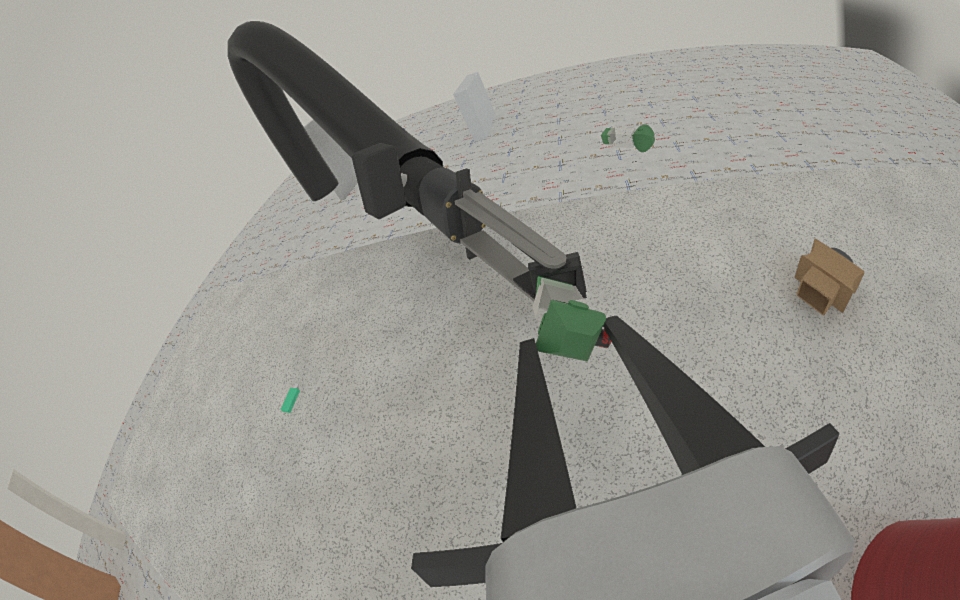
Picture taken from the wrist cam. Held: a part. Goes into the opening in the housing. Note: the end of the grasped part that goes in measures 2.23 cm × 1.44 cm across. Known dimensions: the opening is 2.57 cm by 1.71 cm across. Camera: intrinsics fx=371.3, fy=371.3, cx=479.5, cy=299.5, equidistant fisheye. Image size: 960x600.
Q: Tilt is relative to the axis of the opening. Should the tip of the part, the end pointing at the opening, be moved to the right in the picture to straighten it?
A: Yes

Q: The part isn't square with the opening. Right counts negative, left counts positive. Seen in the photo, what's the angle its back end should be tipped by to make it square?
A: 7°

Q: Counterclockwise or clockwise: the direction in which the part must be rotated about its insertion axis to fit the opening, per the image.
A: counterclockwise

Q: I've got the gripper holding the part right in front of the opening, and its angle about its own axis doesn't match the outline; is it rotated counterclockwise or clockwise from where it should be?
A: It's rotated 31° clockwise from where it should be.

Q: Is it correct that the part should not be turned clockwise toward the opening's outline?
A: Yes

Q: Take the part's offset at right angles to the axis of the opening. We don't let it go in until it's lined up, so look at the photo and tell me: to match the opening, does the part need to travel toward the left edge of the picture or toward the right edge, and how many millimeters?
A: Toward the right edge, 5.6 mm

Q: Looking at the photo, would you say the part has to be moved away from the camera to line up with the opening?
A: Yes

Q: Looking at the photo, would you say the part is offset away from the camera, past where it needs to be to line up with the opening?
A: No
